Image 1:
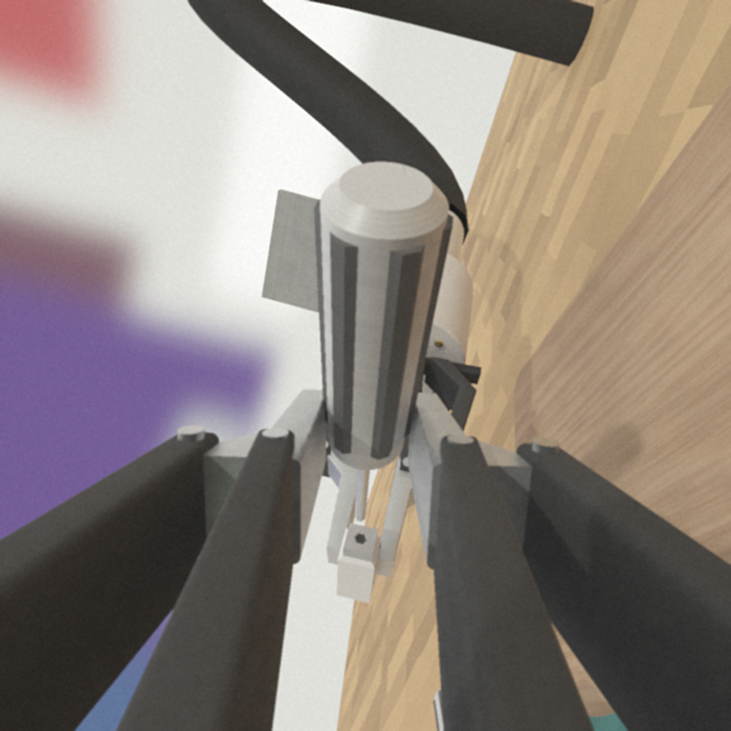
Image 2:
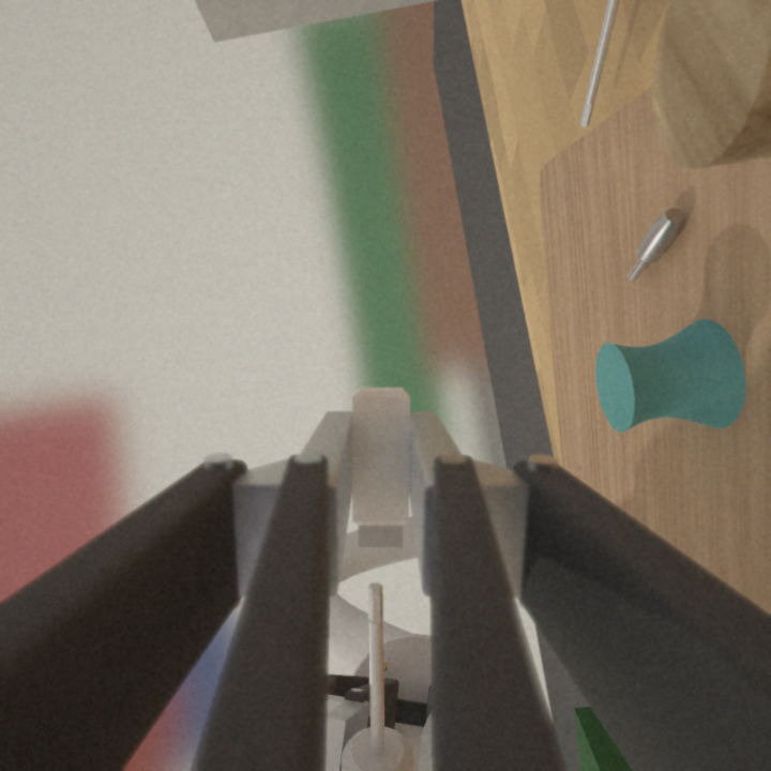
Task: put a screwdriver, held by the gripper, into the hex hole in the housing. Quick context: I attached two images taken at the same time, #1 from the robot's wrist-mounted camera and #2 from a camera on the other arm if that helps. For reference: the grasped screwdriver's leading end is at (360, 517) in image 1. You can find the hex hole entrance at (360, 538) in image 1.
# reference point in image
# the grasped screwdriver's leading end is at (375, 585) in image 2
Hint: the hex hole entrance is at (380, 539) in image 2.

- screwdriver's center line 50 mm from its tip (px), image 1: (365, 445)
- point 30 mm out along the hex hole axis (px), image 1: (365, 493)
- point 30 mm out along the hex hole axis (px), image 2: (379, 648)
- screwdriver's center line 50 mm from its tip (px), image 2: (377, 743)
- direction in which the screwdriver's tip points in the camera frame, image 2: [-0.01, -0.98, -0.20]
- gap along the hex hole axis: 12 mm
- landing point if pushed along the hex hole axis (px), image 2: (375, 541)
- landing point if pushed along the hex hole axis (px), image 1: (358, 533)

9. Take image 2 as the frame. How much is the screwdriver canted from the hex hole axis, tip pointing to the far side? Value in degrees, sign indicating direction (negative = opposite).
-8

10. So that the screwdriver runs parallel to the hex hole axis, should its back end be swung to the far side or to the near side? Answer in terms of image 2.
near side

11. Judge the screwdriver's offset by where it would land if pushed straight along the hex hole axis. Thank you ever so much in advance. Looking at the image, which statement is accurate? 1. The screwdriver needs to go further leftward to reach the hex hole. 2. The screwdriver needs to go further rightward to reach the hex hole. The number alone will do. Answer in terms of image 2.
2

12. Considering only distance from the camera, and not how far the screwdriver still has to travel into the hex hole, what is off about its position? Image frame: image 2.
It is too close to the camera

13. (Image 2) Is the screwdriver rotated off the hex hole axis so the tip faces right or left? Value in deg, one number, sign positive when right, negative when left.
-1

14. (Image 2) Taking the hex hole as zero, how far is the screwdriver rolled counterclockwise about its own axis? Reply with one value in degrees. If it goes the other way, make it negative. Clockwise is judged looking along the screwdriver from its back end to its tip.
-5

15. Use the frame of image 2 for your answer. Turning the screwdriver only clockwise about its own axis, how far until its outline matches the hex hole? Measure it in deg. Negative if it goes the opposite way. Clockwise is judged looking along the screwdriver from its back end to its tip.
-5
